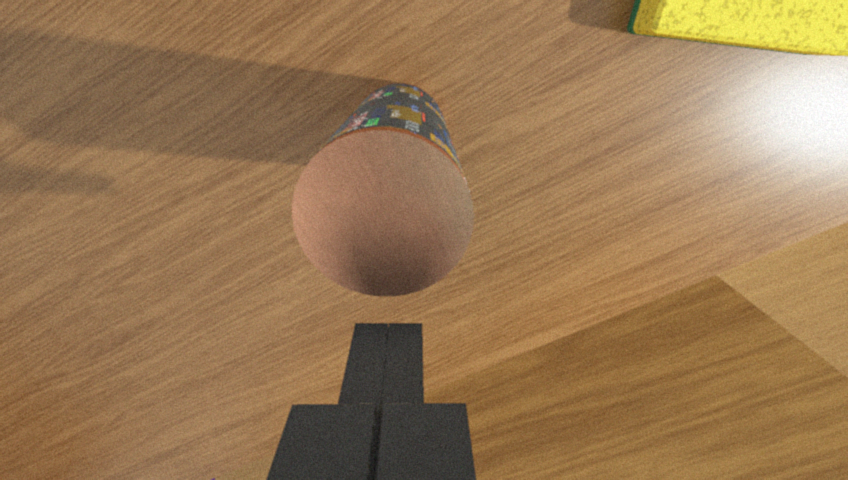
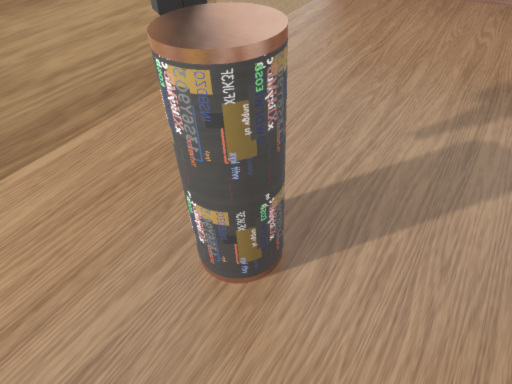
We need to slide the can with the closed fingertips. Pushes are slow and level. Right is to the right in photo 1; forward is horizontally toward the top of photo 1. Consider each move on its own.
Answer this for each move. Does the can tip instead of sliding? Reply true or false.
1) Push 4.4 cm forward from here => true
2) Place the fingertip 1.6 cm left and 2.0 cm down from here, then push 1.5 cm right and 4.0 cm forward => true
